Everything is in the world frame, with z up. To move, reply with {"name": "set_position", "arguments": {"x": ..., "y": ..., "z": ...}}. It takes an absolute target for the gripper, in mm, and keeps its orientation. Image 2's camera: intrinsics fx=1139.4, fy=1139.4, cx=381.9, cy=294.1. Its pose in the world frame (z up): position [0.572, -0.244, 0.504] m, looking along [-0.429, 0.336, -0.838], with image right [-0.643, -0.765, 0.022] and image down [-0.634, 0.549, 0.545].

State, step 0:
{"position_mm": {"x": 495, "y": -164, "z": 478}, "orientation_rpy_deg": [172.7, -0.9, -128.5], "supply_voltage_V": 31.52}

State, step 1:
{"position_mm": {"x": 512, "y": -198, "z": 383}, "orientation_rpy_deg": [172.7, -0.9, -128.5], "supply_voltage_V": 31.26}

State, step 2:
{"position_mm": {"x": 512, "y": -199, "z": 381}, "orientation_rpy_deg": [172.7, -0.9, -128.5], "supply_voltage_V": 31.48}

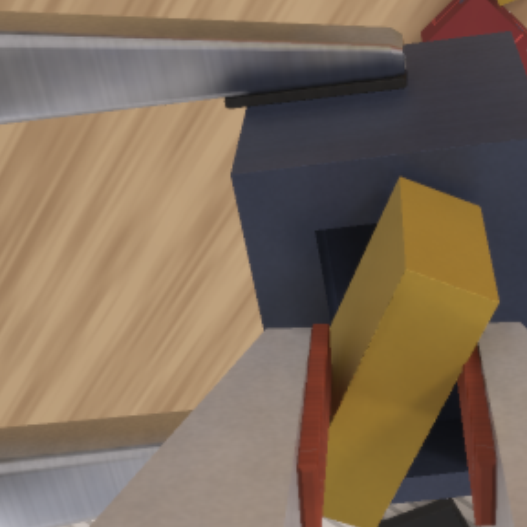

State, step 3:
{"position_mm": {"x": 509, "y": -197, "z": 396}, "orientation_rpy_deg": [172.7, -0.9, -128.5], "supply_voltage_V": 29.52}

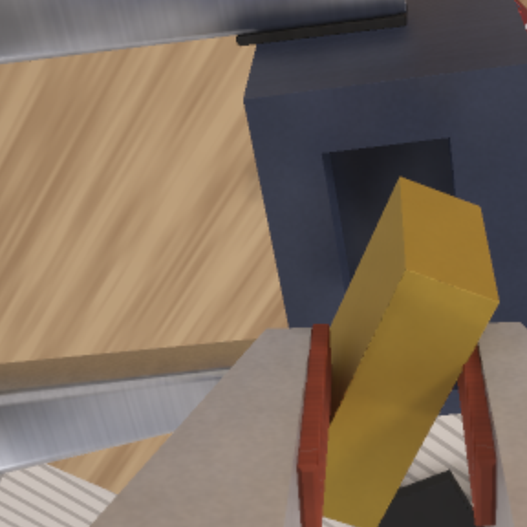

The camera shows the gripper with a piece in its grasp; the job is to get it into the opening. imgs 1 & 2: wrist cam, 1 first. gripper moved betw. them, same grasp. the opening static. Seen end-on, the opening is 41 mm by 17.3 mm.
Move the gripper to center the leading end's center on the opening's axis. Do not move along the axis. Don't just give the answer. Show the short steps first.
Now at {"x": 509, "y": -197, "z": 396}
Move by {"x": -6, "y": 1, "z": 0}
x: 509 - 6 = 503
y: -197 + 1 = -196
z: 396 + 0 = 396
So: {"name": "set_position", "arguments": {"x": 503, "y": -196, "z": 396}}
